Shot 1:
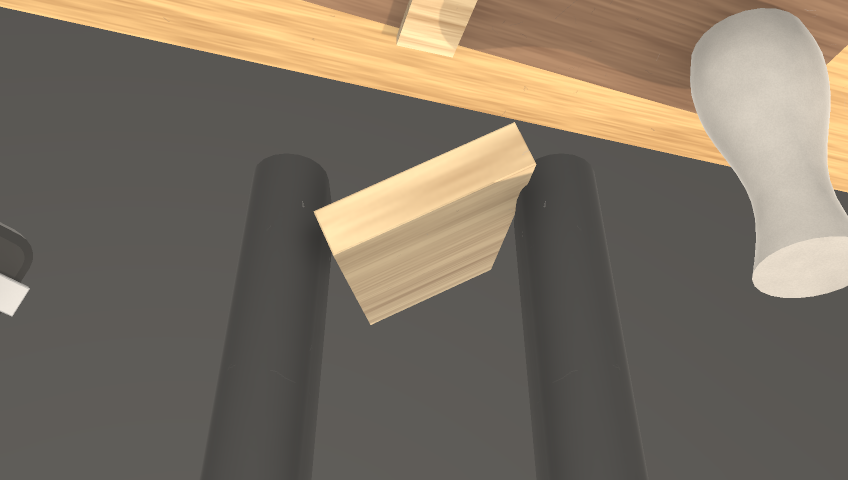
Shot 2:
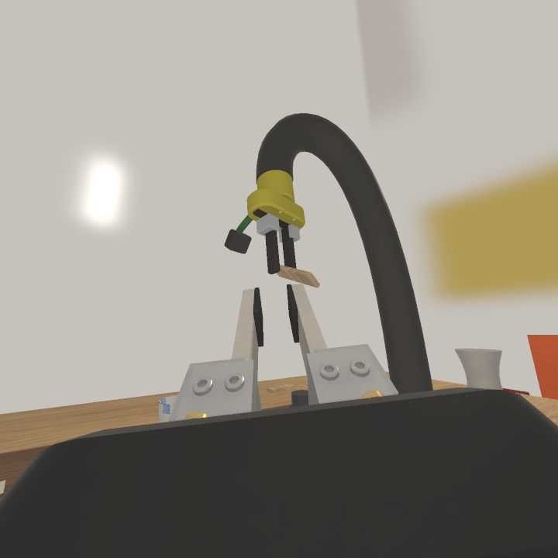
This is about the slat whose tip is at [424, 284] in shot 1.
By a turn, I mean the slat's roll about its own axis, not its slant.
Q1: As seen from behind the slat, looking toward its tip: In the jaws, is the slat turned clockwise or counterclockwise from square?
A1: counterclockwise

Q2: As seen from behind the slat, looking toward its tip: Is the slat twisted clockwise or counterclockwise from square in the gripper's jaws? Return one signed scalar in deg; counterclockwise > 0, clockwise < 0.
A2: 25

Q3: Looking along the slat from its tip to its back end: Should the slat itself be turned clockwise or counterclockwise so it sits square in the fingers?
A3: counterclockwise
